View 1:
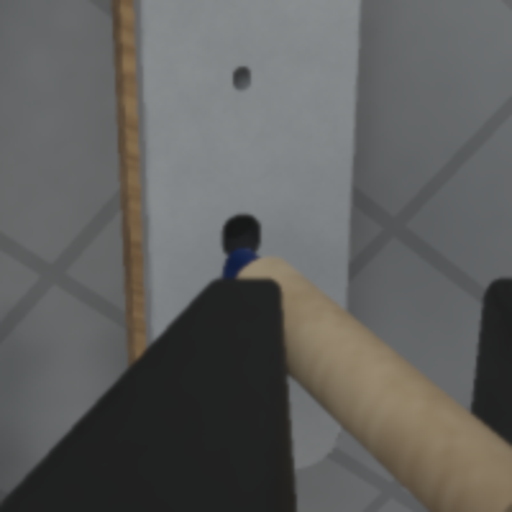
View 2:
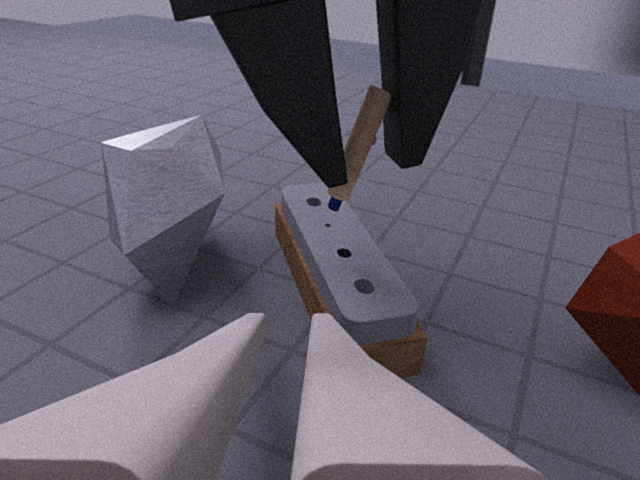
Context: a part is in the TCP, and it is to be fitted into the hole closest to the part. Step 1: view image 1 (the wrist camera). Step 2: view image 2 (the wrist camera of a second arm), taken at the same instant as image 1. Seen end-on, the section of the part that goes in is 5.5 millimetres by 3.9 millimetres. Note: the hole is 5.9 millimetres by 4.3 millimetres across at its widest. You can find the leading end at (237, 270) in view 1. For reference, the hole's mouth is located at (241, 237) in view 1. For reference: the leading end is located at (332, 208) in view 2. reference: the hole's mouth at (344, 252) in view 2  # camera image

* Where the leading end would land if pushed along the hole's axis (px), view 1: (212, 201)
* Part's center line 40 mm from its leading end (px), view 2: (378, 97)
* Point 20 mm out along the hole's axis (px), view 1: (277, 331)
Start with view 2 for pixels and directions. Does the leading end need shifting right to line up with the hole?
Yes
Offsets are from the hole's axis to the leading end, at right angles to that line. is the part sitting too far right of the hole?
no
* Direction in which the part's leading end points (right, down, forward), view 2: [-0.35, 0.85, 0.39]
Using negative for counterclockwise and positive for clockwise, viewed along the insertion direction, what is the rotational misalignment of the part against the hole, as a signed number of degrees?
+12°
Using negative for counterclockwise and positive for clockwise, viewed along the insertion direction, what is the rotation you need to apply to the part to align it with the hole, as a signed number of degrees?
-12°
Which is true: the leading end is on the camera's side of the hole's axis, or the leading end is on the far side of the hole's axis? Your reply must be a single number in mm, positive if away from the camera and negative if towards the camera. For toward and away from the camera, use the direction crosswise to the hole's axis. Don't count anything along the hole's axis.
3.7
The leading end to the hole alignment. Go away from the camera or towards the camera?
Towards
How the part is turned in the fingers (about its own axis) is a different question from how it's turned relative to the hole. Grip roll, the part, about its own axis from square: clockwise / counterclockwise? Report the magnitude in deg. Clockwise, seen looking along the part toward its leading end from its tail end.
Clockwise, 12 deg
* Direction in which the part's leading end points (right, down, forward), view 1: [-0.50, -0.32, 0.81]
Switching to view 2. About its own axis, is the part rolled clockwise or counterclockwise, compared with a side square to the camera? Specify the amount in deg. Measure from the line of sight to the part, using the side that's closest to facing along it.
Can't tell exactly from this view: somewhere between 10 deg counterclockwise and 39 deg counterclockwise. I'd look again from closer, or from another side.
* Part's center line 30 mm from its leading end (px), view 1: (419, 433)
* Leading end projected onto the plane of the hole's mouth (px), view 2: (330, 246)
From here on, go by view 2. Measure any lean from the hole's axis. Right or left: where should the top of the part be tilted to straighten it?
left
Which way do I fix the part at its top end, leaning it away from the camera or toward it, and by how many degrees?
Toward the camera, 7°
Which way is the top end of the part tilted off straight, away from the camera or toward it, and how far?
Away from the camera, 7 degrees
